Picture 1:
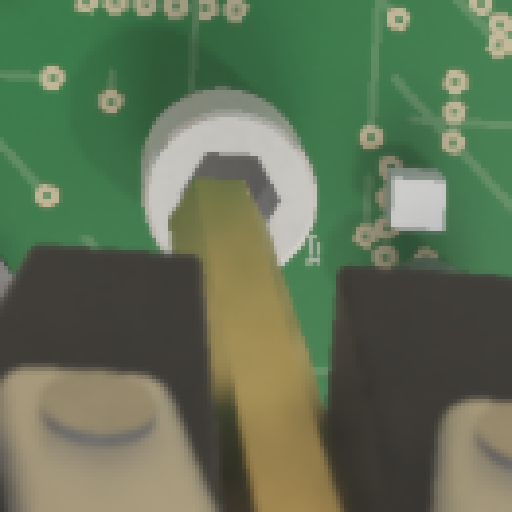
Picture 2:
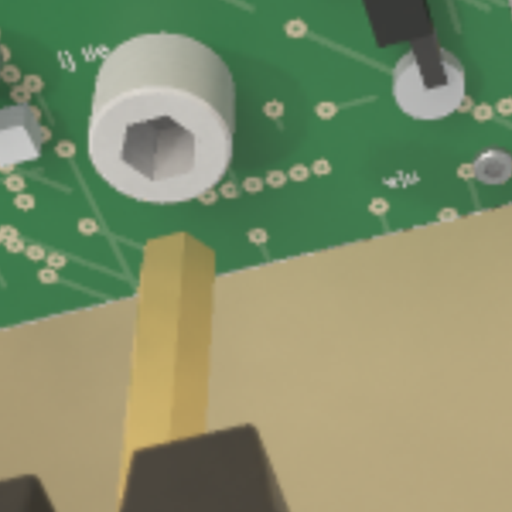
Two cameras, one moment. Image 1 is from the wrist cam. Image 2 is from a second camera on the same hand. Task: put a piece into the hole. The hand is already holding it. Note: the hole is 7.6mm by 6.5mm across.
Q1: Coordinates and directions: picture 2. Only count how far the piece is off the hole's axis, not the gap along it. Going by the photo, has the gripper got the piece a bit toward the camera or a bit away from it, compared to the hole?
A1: A bit away from the camera, 0.9 mm.
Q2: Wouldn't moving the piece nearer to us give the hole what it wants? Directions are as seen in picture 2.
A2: Yes
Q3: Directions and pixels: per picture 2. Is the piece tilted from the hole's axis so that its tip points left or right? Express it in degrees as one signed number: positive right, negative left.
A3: 0
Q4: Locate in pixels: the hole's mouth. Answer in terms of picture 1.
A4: [229, 197]
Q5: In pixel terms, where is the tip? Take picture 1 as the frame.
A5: [217, 220]
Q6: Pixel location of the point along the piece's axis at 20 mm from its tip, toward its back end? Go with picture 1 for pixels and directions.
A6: [236, 310]
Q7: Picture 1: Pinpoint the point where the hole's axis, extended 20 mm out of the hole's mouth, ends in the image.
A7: [249, 274]
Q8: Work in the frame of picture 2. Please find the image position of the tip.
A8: [178, 259]
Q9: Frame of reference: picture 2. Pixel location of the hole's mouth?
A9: [160, 148]
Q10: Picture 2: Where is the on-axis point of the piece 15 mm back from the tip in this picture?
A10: [168, 382]
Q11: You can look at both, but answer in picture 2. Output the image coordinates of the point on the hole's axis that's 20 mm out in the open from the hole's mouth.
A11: [145, 295]
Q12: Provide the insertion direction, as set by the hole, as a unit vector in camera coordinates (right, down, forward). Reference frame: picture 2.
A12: [-0.03, -0.66, 0.75]
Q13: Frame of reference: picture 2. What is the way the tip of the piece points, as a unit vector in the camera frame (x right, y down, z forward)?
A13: [-0.03, -0.66, 0.75]
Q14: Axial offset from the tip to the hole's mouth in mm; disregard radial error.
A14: 14.0 mm
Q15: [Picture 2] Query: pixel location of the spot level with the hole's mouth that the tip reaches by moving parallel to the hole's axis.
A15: [186, 160]
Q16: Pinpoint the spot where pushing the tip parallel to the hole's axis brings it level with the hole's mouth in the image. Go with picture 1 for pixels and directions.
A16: [206, 171]
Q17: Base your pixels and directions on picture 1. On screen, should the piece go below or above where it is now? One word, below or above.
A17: below
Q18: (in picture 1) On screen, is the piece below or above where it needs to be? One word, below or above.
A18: above
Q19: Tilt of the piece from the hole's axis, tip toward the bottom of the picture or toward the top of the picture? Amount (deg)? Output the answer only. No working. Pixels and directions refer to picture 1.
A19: 0 degrees
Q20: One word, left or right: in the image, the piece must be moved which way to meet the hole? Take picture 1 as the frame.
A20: right
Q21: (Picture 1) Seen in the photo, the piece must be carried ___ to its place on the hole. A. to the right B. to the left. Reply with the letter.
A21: A
